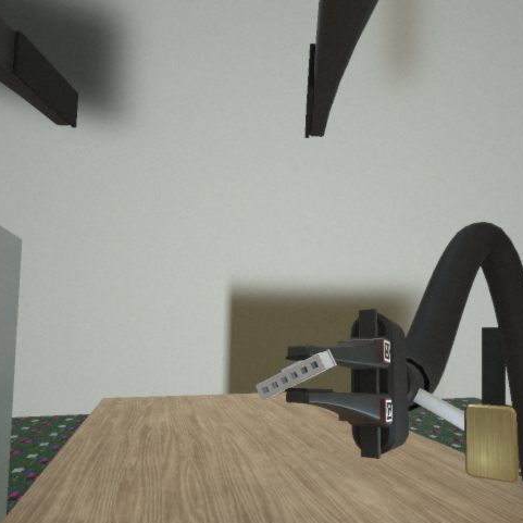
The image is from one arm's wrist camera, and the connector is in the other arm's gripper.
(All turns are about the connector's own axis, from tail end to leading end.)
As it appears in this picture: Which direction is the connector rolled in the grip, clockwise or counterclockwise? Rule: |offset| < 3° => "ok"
Counterclockwise
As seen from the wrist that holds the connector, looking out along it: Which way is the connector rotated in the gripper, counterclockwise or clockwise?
Clockwise
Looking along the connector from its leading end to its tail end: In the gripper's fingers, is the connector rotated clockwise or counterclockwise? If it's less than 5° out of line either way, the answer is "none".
Counterclockwise
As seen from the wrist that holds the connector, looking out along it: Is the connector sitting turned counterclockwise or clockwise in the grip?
Clockwise
